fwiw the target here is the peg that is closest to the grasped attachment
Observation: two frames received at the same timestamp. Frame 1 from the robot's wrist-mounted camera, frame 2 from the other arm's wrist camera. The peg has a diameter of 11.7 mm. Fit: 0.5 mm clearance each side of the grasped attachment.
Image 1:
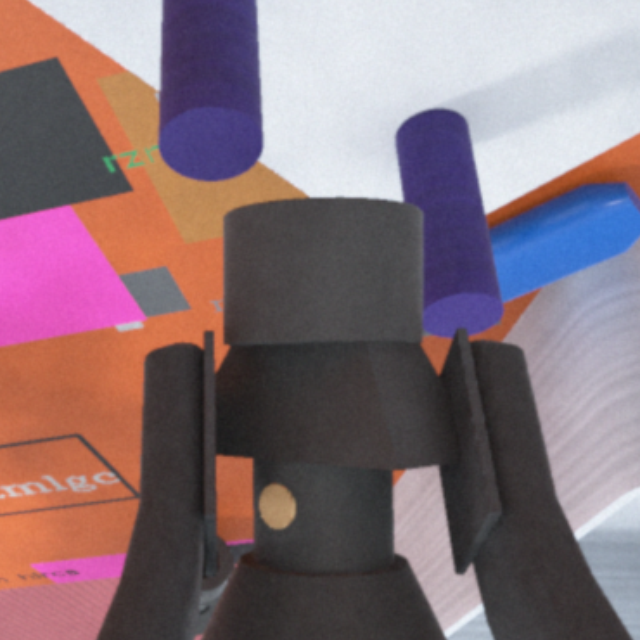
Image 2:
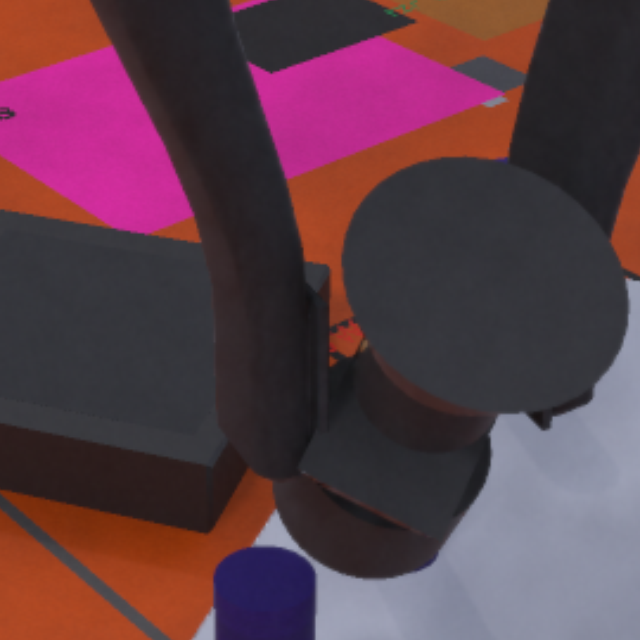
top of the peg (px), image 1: [211, 146]
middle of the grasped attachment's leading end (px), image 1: [321, 214]
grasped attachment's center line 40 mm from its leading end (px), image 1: [323, 588]
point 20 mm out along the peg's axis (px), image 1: [212, 295]
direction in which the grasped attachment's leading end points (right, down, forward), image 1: [-0.01, -1.00, -0.01]
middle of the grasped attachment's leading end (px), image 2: [364, 492]
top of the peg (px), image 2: [265, 578]
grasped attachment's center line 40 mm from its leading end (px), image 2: [466, 315]
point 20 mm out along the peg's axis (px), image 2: [266, 433]
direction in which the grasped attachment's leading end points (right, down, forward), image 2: [-0.17, 0.47, 0.87]
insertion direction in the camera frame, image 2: [0.01, 0.83, 0.55]
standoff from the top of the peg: 9.2 mm
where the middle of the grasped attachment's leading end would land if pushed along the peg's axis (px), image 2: [361, 557]
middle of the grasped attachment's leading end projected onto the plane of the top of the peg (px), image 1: [315, 149]

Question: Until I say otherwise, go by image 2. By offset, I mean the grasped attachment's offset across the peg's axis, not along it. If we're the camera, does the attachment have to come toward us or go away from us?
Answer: toward us

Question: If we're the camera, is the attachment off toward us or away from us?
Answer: away from us

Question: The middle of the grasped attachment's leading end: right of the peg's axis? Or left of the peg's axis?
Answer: right

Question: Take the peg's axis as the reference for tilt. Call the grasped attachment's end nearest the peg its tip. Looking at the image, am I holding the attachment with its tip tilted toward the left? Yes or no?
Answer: Yes

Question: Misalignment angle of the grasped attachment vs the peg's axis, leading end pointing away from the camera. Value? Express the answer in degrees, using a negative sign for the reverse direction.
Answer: 28

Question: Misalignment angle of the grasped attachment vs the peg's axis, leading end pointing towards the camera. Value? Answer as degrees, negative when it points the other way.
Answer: -28

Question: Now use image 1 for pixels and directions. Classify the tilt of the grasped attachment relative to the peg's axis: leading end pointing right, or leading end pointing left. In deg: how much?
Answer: right, 2°
